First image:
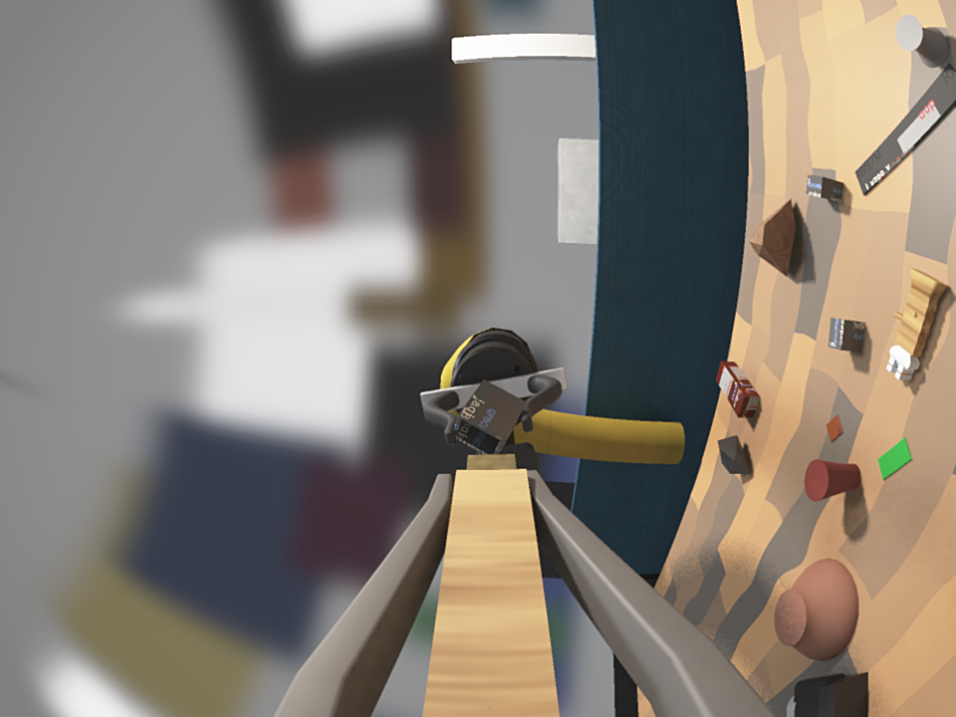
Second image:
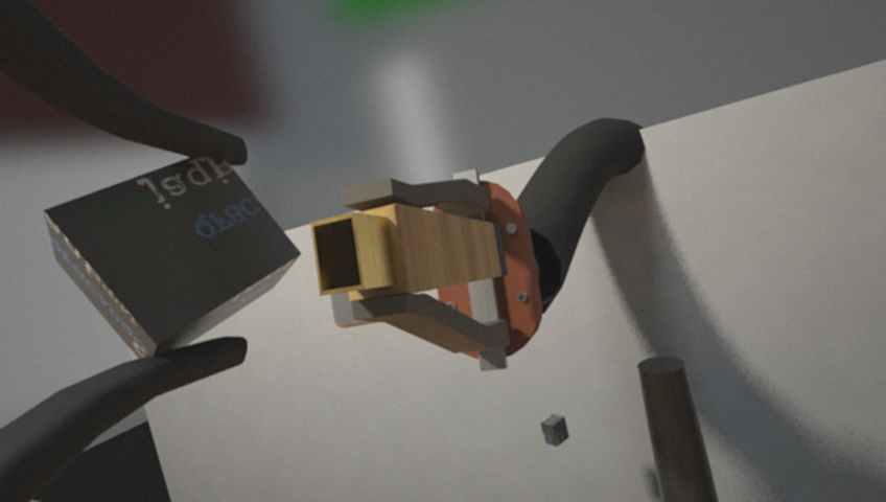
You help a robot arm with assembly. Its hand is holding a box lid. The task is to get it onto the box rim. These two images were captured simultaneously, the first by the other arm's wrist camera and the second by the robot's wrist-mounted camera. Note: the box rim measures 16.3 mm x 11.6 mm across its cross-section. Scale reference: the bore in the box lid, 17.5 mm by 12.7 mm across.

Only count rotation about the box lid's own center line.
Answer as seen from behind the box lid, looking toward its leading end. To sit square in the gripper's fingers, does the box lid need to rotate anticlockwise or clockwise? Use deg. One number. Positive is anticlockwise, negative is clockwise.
-26
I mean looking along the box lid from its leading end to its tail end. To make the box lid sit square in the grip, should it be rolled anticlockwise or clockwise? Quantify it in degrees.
26° anticlockwise
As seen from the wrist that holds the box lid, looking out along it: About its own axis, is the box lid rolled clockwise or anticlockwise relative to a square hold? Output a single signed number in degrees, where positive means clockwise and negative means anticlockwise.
-26
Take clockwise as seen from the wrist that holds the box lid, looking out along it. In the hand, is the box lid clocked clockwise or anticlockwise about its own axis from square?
anticlockwise
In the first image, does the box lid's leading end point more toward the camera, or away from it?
toward
